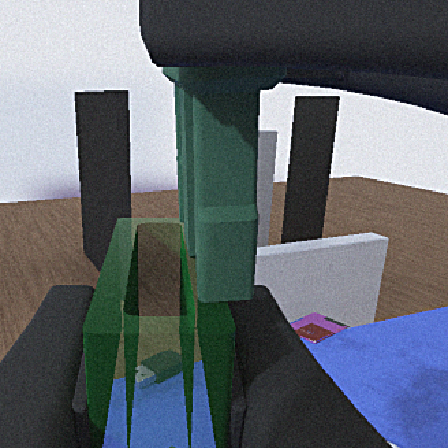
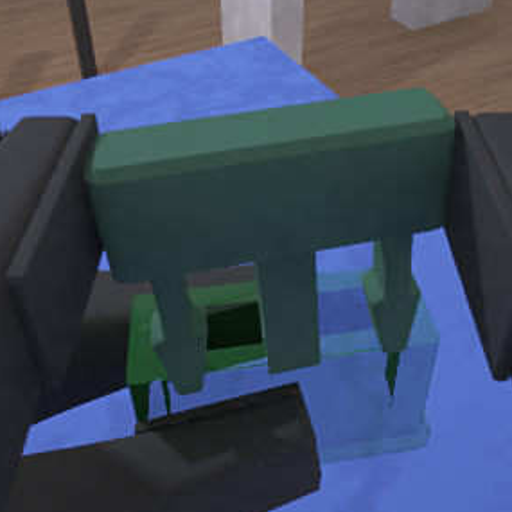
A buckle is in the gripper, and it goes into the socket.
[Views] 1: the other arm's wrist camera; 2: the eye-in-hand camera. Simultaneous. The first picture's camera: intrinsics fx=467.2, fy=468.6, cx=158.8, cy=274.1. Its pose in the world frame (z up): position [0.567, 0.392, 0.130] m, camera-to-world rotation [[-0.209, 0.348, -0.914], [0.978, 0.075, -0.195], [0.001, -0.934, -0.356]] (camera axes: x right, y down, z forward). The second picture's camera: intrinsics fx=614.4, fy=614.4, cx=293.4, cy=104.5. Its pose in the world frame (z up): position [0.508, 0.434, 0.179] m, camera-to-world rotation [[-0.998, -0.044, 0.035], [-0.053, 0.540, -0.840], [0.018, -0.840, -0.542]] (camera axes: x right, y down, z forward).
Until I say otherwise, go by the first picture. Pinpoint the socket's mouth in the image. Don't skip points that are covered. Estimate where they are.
[159, 257]

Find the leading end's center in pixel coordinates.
[208, 248]

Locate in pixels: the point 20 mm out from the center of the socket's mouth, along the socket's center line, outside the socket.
[159, 87]

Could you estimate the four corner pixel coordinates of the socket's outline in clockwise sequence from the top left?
[137, 222], [181, 222], [196, 316], [121, 316]

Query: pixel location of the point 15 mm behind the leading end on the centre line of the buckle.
[206, 125]

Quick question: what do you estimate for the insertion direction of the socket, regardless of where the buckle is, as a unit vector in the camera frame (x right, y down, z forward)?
[0.00, 0.93, 0.37]

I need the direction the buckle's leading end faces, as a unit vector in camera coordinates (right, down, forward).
[0.06, 0.91, 0.41]

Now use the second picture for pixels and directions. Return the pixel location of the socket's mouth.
[281, 318]

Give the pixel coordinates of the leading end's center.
[291, 353]

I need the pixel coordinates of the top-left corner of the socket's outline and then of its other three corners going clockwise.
[156, 312], [393, 283], [409, 324], [154, 357]

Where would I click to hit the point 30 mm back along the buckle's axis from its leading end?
[275, 157]

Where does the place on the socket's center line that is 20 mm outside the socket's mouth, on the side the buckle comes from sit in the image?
[281, 206]

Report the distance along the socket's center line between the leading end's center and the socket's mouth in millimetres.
1.0 mm

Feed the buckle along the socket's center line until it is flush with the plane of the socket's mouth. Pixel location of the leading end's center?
[291, 358]

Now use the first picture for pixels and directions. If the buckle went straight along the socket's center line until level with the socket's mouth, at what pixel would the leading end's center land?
[208, 256]

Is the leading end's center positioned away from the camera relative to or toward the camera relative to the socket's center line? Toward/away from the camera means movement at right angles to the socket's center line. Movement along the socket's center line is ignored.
away

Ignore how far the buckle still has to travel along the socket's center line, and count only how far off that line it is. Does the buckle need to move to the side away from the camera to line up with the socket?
No

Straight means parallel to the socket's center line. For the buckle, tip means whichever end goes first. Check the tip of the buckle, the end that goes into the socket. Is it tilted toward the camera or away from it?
Away from it

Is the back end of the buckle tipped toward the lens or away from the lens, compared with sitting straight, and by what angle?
Toward the lens, 3.2°

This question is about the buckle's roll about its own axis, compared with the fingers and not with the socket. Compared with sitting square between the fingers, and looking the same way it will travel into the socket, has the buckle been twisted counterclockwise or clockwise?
counterclockwise

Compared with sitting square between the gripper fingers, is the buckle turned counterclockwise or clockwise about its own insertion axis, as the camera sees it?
Counterclockwise

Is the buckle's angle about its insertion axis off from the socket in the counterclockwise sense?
Yes.

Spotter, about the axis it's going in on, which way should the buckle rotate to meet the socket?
Clockwise

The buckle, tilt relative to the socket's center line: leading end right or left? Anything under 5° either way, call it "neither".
neither

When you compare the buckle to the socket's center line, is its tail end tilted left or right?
left

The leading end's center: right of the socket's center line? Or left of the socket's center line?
right
